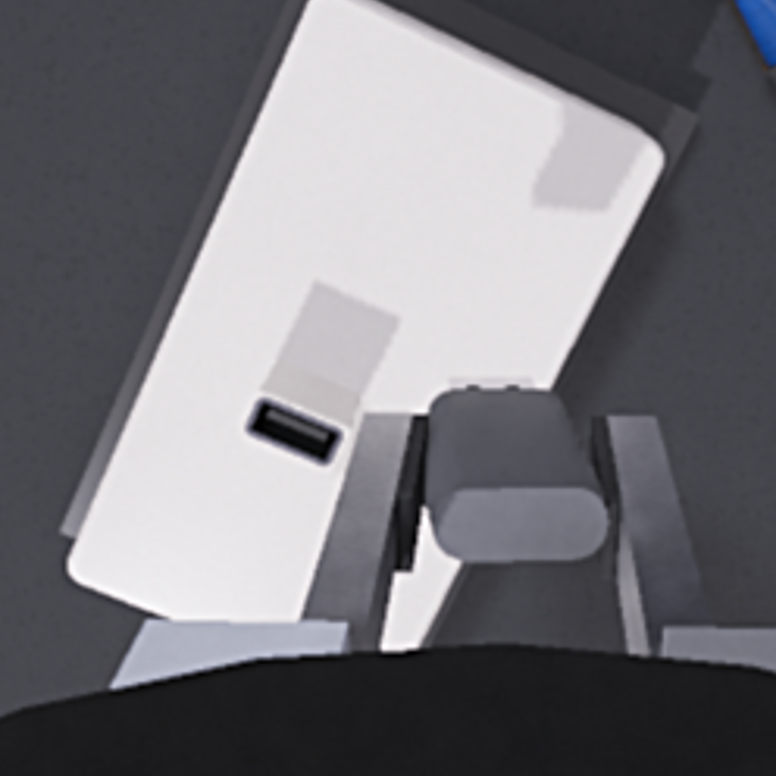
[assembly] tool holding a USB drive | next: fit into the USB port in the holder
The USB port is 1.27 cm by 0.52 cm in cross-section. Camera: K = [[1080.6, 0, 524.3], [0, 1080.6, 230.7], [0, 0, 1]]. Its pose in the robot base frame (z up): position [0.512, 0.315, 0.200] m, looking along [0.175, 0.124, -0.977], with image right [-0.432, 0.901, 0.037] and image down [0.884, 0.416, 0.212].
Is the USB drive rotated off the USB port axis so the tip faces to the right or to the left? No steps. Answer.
Left

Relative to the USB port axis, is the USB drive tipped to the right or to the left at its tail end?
Right

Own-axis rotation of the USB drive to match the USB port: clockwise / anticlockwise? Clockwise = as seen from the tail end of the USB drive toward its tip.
Clockwise

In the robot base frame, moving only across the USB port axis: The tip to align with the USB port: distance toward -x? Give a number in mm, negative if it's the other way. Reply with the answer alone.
-22

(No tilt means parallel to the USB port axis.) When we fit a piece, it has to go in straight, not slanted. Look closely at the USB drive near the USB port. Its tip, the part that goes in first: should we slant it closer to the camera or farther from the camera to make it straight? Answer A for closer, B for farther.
A

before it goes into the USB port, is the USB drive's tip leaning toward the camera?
no

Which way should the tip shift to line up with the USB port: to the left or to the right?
Left

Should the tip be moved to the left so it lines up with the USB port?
Yes

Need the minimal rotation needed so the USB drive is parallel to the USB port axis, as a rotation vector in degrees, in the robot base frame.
[0, 7, 0]

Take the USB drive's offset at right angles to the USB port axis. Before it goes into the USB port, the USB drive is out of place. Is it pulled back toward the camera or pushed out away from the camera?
Pulled back

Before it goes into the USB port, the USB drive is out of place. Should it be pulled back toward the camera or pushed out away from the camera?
Pushed out

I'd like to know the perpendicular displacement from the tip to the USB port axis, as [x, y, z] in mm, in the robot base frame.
[21.9, -22.6, 0.0]

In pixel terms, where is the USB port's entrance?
(294, 431)

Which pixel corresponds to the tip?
(490, 392)

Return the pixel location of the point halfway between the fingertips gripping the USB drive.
(509, 448)

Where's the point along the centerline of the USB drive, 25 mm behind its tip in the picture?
(502, 445)

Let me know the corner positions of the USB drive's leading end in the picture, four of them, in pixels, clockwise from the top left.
(448, 376), (532, 376), (531, 407), (447, 408)

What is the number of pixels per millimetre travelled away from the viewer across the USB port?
6.1

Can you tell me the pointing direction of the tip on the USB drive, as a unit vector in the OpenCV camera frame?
[-0.09, -0.11, 0.99]

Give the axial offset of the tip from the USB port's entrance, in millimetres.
10

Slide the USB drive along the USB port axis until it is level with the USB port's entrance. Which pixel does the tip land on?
(489, 367)
